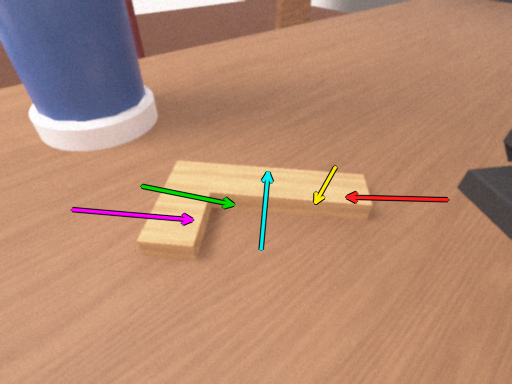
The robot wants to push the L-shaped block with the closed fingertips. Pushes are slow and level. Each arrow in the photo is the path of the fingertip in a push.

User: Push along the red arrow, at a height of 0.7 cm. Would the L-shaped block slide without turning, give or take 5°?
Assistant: Yes.
